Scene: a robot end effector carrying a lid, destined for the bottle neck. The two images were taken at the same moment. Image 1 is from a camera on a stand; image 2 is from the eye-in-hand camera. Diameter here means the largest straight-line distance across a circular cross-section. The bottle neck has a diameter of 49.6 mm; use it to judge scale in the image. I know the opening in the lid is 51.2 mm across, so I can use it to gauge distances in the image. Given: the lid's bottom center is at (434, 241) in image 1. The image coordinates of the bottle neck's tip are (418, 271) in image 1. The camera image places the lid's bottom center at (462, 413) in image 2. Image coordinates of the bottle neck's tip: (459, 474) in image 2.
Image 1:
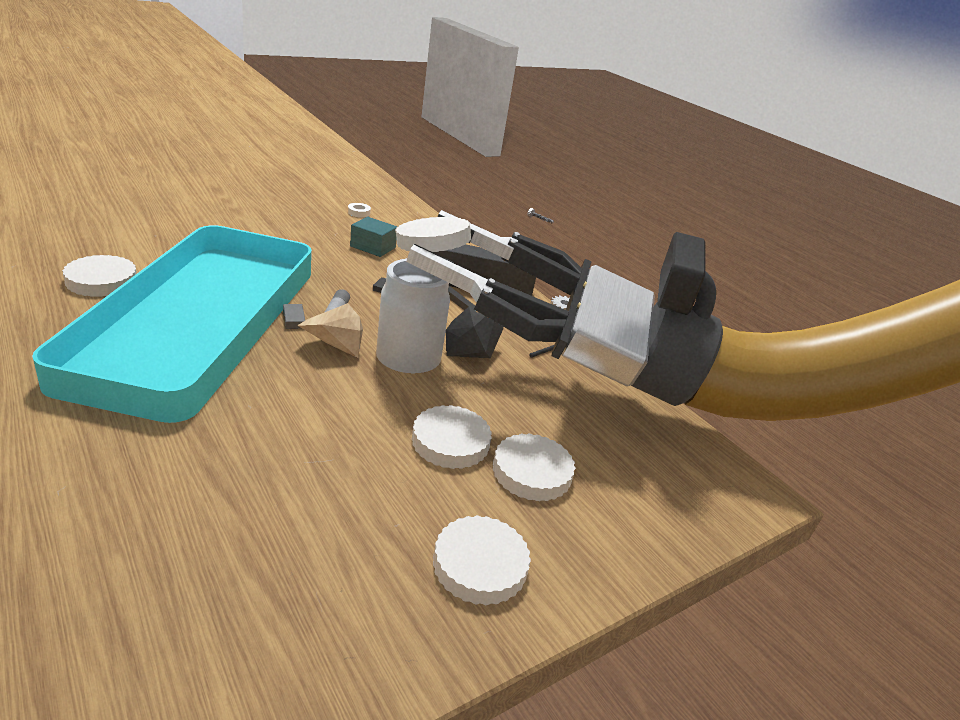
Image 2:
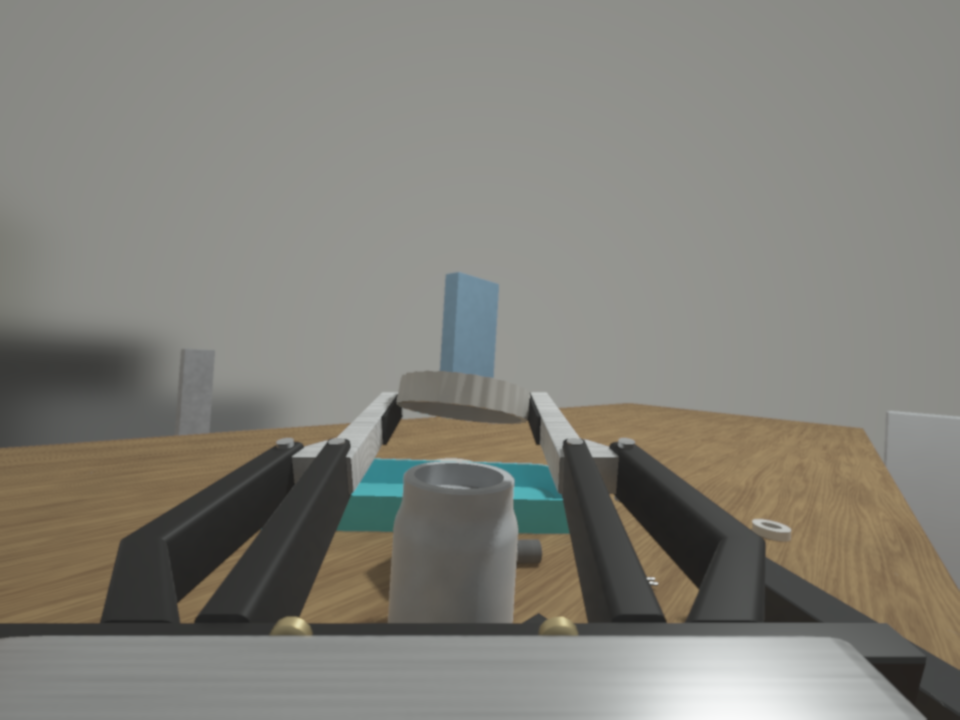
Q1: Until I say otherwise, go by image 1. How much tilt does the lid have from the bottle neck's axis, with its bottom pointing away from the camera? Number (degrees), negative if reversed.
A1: -8
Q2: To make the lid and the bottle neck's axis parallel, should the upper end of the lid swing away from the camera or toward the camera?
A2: Toward
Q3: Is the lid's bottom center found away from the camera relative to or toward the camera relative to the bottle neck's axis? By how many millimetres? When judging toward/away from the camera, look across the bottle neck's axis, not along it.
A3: 2.6 mm toward
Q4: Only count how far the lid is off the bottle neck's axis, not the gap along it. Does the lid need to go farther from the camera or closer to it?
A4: Farther from the camera, by 2.6 mm.
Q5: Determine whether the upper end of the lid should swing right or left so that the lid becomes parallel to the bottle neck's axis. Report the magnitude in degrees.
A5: 13 degrees right
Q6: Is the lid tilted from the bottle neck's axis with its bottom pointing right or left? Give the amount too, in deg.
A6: 13 degrees right
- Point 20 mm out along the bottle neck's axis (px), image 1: (421, 248)
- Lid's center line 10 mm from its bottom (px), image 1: (433, 228)
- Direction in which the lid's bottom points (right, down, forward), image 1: [0.07, 0.90, 0.44]
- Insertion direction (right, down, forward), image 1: [-0.15, 0.83, 0.54]
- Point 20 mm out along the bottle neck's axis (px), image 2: (462, 430)
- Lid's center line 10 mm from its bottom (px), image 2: (465, 390)
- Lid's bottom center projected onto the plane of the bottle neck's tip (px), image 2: (458, 480)
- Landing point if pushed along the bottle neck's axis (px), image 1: (430, 274)
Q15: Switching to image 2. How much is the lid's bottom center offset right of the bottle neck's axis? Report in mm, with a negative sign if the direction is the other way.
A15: -0.5
